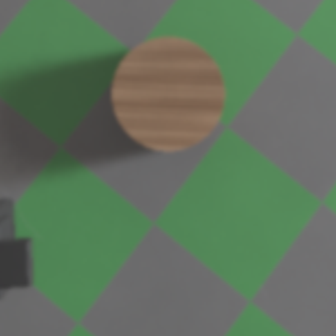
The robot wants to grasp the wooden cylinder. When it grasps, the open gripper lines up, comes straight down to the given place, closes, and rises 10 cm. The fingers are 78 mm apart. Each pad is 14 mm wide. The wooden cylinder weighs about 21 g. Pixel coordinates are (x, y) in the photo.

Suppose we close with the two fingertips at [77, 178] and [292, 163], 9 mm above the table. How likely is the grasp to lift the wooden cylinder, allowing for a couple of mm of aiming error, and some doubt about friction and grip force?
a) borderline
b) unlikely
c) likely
b
